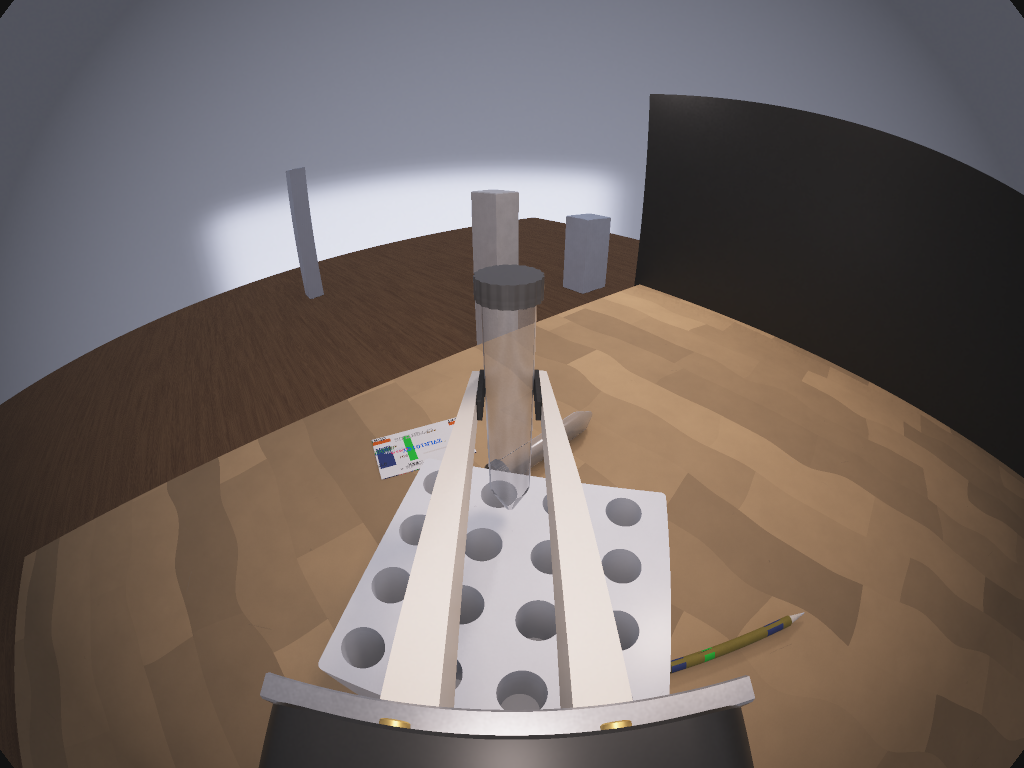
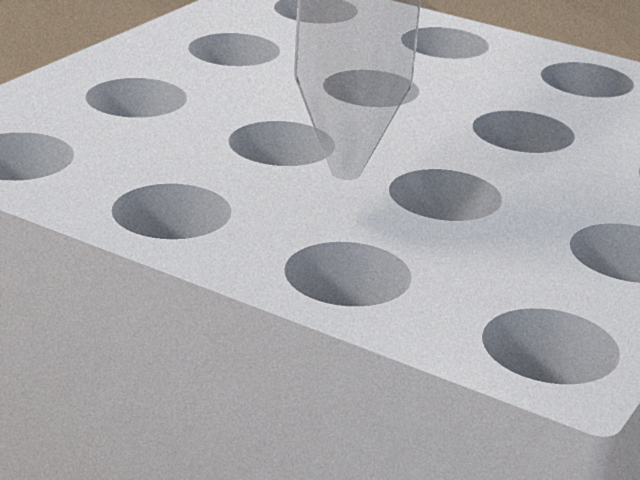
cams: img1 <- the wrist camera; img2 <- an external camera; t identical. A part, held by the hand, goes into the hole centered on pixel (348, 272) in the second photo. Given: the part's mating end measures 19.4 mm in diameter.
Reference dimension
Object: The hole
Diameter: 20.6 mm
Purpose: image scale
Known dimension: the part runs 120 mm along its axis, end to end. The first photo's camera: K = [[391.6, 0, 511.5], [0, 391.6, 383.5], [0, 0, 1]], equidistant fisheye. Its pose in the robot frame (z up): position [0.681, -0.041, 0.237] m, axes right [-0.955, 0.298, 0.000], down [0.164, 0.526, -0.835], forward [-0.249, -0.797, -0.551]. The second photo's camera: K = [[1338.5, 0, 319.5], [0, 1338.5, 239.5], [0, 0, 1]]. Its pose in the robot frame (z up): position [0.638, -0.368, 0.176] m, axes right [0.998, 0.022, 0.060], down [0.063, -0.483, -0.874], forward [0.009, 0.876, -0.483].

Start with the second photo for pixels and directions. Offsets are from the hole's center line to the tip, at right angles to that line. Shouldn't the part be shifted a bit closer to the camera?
Yes

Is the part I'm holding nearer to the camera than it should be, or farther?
It's farther than it should be.

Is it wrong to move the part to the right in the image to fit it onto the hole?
No

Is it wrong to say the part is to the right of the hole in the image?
Yes
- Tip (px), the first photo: (509, 506)
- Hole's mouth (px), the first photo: (498, 493)
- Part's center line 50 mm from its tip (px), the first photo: (509, 433)
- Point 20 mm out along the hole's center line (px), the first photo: (498, 469)
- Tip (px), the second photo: (345, 173)
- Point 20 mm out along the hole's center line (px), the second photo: (357, 160)
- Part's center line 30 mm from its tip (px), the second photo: (359, 3)
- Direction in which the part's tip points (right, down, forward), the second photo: [-0.06, 0.87, 0.48]
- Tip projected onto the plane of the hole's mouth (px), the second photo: (342, 221)
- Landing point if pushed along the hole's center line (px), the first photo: (510, 516)
